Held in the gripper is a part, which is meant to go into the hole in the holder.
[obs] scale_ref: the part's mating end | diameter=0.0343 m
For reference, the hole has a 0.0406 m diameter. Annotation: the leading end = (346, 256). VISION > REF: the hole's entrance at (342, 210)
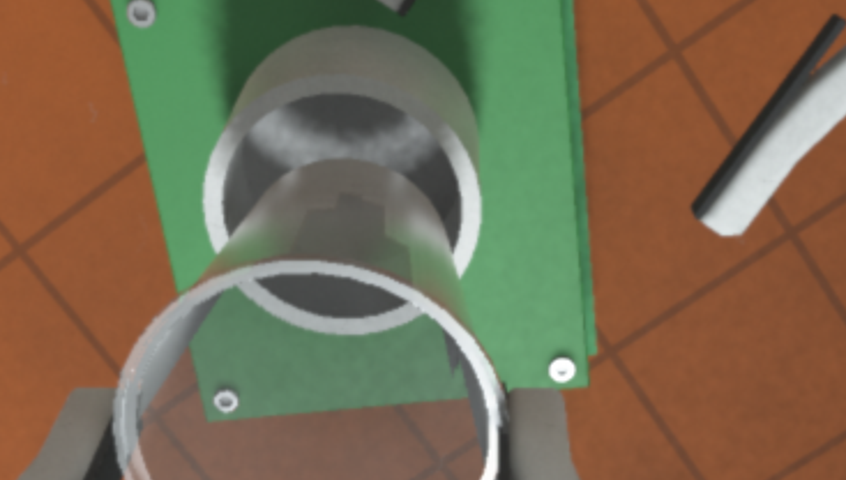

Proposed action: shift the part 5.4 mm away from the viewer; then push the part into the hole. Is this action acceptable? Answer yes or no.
No. That move goes the wrong way. Move the part 5.4 mm toward the viewer. Then push it straight in.
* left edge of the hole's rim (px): (223, 184)
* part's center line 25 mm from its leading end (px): (334, 322)
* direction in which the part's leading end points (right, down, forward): [-0.01, -0.49, 0.87]
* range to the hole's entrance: 24.1 cm
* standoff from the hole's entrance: 6.0 mm
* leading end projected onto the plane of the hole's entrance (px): (349, 242)
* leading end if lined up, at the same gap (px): (339, 224)
